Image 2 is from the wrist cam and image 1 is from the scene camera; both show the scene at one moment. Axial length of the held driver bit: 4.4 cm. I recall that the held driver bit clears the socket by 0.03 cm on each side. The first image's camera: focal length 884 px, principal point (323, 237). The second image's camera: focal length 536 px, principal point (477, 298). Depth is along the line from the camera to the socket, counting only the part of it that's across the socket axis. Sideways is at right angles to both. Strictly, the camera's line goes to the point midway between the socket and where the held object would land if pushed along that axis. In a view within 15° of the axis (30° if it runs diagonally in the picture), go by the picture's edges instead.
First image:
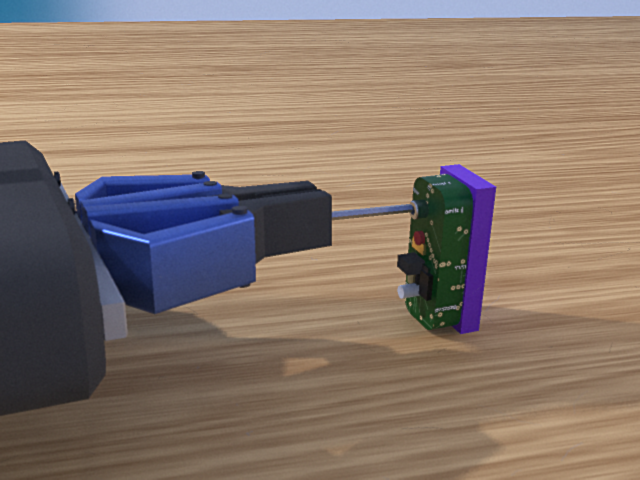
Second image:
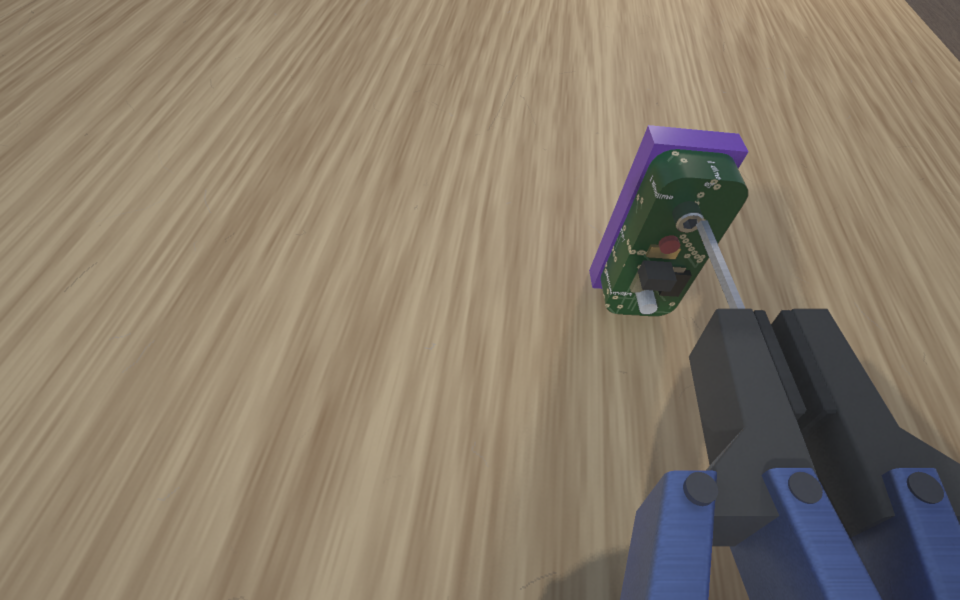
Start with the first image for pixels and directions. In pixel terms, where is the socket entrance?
(412, 210)

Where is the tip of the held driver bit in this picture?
(411, 208)

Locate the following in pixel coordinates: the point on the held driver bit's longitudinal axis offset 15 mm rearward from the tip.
(373, 211)

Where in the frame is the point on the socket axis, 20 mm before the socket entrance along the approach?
(361, 216)

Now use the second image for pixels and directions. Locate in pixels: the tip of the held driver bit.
(702, 224)

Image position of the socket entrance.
(690, 223)

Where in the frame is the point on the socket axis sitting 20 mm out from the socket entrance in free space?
(712, 284)

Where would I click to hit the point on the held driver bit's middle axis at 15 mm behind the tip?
(720, 268)

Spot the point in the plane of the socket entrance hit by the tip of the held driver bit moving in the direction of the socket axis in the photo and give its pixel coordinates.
(700, 219)

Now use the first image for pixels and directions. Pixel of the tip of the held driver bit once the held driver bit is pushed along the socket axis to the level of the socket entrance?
(415, 207)

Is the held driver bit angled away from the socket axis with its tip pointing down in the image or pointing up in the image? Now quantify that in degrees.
1° down

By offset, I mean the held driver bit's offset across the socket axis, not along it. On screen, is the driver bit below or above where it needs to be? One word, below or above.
above

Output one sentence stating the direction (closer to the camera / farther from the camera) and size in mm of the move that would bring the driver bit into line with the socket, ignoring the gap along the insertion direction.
Move it 2.4 mm farther from the camera.

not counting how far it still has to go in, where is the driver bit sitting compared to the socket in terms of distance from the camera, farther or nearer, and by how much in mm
nearer, 2.4 mm
